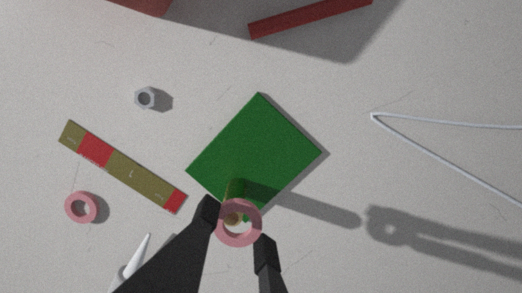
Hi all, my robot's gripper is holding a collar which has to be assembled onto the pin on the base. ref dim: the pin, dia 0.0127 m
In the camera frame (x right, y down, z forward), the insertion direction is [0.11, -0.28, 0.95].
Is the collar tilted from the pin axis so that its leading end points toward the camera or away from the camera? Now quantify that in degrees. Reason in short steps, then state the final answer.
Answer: If it were straight, the collar would be seen about 30° from end-on
It's seen about 28° from end-on
Its back end leans 30 - 28 = 2° toward the camera, so its leading end points away from the camera
So: away, 2°
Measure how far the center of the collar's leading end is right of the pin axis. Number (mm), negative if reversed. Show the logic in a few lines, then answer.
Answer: Leading end at [237, 220], pin at [230, 218]
Gap along the axis ≈ 8.1 mm
Pushed straight on, it lands at [238, 212]
Its miss has a component of 7.1 px right
Scale that way ≈ 1.87 px/mm
Offset = 7.1 / 1.87 = 3.8 mm
So: 3.8
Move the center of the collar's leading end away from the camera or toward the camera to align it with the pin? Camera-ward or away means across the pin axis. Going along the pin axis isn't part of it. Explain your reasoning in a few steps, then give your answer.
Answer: Leading end at [237, 220], pin at [230, 218]
Gap along the axis ≈ 8.1 mm
Pushed straight on, it lands at [238, 212]
Its miss has a component of 6.9 px toward the camera
Scale that way ≈ 1.66 px/mm
Offset = 6.9 / 1.66 = 4.2 mm
So: away
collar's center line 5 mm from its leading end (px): [237, 225]
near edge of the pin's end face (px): [231, 211]
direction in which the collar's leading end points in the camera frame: [0.07, -0.25, 0.96]
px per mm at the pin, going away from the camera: 1.6
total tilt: 3°
